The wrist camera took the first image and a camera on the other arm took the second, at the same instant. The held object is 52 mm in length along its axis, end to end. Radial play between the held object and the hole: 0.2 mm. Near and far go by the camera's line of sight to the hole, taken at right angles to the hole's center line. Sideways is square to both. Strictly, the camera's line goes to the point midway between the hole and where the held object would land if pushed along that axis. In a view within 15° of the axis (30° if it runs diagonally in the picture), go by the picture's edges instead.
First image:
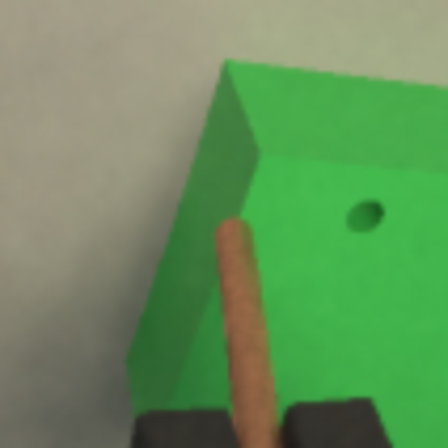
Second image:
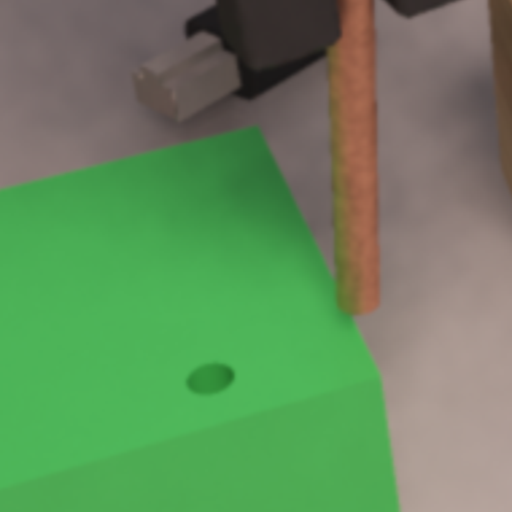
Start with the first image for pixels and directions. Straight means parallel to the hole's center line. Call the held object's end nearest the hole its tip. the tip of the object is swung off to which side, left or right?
right
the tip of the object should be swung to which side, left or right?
left
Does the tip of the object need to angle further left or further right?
Further left
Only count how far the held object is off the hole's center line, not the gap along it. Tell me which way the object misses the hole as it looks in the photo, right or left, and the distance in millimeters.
Left, 18.5 millimeters
